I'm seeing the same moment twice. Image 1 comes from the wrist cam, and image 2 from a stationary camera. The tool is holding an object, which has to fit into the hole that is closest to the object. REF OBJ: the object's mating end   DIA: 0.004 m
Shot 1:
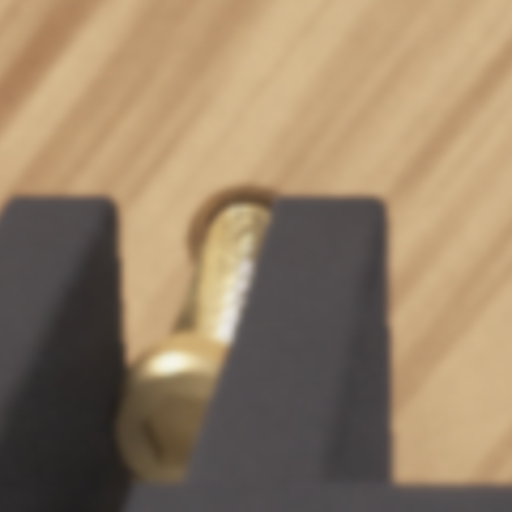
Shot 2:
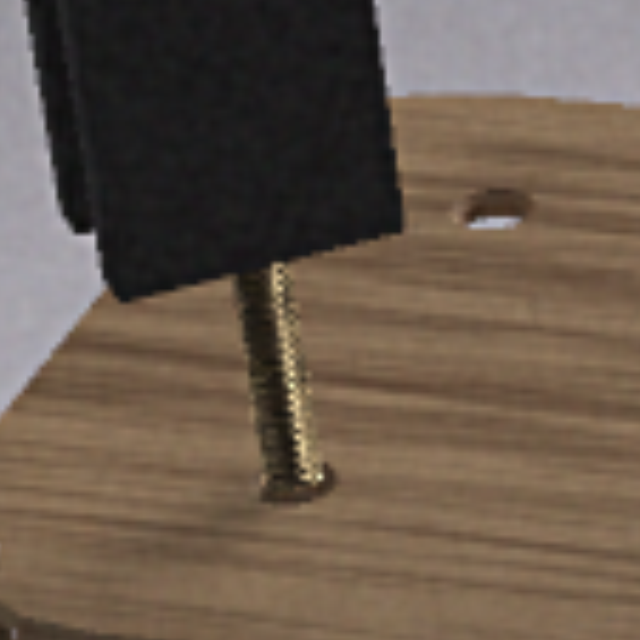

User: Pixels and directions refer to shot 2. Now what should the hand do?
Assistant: It's lined up and straight, so push it straight in.
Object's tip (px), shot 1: [248, 244]
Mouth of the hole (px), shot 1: [248, 243]
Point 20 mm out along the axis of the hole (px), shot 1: [218, 374]
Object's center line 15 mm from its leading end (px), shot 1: [214, 347]
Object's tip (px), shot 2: [293, 479]
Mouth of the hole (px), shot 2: [293, 482]
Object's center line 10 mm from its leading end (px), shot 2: [272, 342]
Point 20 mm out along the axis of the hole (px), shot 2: [261, 208]
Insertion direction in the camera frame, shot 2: [0.10, 0.86, 0.50]
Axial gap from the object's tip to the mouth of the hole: 0.2 mm
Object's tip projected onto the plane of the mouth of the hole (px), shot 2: [293, 482]
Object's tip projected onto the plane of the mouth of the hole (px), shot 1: [249, 243]
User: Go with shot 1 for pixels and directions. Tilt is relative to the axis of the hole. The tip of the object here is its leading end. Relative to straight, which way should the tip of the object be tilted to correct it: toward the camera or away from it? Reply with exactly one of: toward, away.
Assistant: away
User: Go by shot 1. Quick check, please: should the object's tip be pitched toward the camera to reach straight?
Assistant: No
